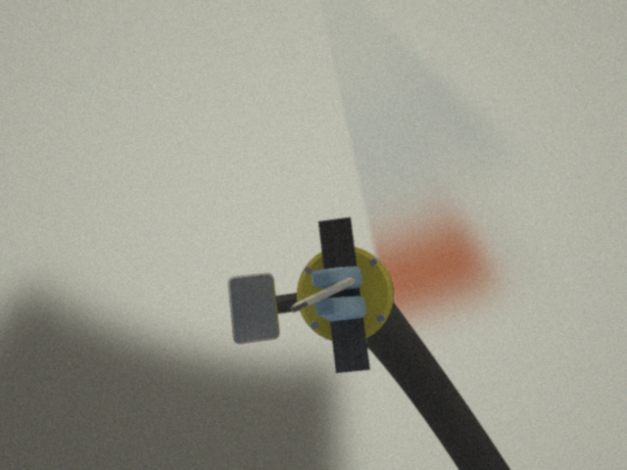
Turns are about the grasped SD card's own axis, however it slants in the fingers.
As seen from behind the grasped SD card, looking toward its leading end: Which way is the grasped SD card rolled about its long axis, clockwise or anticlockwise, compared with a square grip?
clockwise
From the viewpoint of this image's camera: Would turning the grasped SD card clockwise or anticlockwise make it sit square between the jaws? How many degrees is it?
clockwise, 19°
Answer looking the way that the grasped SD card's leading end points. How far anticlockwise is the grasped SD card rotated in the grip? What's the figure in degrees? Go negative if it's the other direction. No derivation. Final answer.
-19
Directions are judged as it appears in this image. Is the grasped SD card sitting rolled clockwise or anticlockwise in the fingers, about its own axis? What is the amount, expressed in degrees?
anticlockwise, 19°
